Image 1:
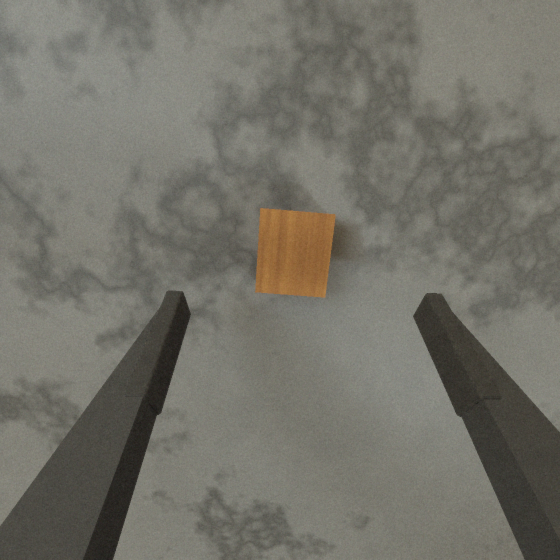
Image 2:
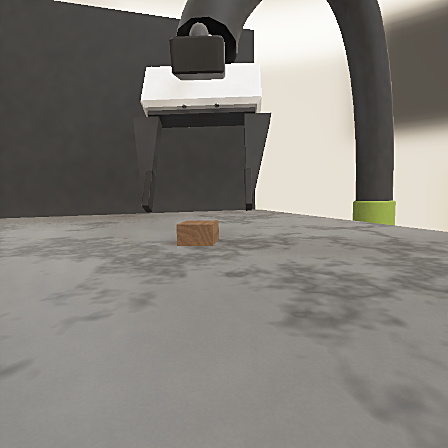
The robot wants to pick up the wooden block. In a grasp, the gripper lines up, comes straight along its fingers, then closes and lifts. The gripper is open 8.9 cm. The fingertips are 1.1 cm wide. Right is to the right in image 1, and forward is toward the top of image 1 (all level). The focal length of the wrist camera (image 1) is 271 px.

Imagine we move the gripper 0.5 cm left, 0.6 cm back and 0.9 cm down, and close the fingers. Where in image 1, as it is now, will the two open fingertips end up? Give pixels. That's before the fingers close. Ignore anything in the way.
[183, 309] and [393, 311]

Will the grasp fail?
Yes.
